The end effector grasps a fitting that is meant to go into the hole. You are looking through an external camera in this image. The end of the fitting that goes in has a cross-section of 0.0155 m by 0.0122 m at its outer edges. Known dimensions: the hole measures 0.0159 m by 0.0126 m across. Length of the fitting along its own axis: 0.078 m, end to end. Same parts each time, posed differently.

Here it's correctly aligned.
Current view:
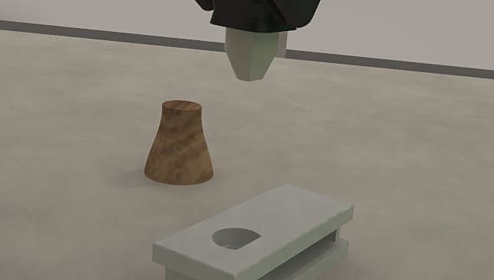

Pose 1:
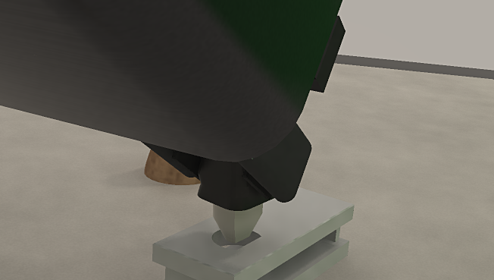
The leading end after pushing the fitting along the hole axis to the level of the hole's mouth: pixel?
(237, 238)
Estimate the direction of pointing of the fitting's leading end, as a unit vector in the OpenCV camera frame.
[-0.08, 0.92, 0.38]

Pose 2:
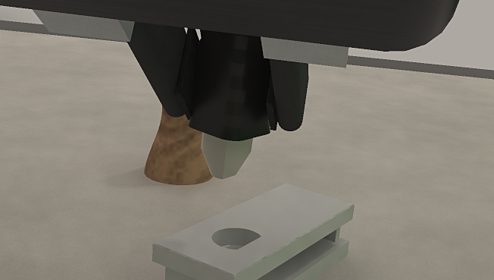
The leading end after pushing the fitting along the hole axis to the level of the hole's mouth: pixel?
(219, 233)
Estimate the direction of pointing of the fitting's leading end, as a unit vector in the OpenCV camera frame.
[-0.17, 0.93, 0.34]

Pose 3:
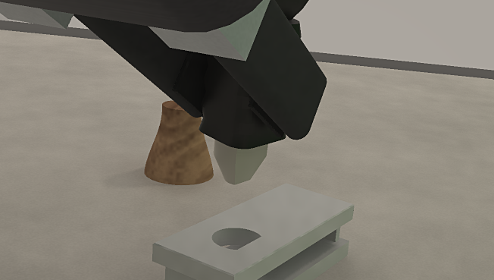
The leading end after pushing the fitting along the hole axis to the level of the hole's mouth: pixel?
(232, 246)
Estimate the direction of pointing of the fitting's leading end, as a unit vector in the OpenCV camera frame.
[-0.16, 0.90, 0.42]

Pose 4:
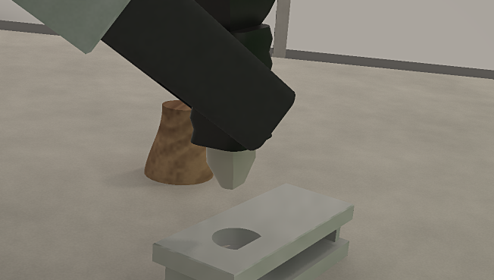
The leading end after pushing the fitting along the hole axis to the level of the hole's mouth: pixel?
(228, 235)
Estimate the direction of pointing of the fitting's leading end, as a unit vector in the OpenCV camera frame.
[-0.03, 0.93, 0.37]

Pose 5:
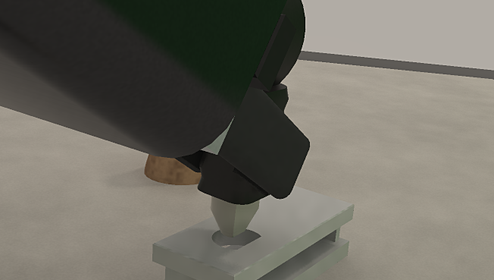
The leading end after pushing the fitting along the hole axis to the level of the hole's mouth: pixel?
(232, 235)
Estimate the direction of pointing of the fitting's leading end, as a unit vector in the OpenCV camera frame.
[-0.14, 0.92, 0.35]

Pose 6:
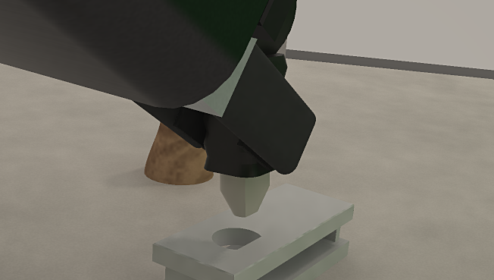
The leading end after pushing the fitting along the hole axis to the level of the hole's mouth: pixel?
(243, 241)
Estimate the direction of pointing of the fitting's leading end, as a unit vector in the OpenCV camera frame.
[-0.03, 0.96, 0.29]

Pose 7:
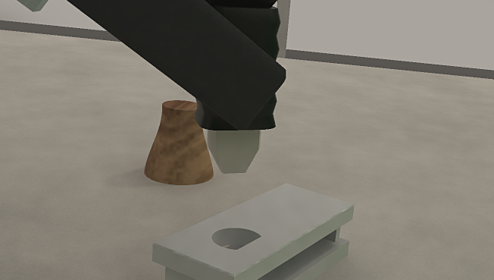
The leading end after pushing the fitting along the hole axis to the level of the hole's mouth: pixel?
(228, 241)
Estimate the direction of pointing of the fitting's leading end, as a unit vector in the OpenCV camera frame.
[-0.06, 0.95, 0.32]
